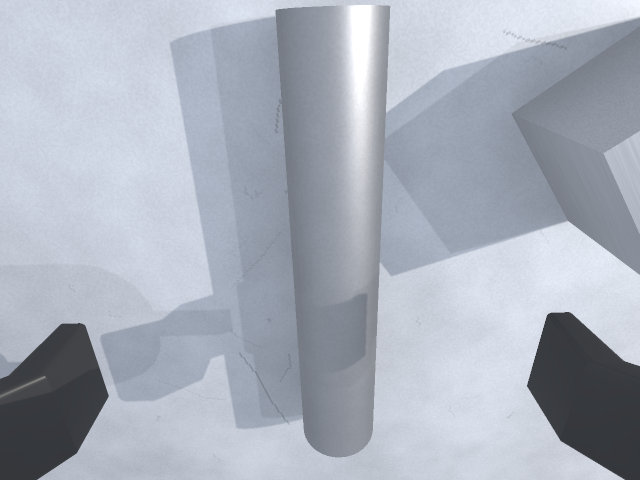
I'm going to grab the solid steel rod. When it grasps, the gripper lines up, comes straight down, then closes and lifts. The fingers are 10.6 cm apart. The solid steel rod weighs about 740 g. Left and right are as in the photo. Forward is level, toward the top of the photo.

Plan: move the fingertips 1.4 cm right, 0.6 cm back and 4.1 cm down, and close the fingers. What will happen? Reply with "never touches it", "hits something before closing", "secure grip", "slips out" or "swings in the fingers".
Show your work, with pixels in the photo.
Open fingertips: (198, 290) and (514, 283)
Their height above the table: 1.5 cm
Way in: clear.
The fingers overlap it by 1.3 cm from their tips.
Width at the pads: 2.7 cm
Once gripped, the pads press on it head-on.
Weight: about 740 g
Center of mass: (335, 268), 0.7 cm horizontally from the middle of where it's gripped
The pads can hold that.
Answer: secure grip

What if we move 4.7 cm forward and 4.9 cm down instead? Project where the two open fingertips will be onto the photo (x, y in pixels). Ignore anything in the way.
(135, 121) and (493, 114)

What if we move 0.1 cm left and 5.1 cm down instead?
(160, 258) and (463, 251)
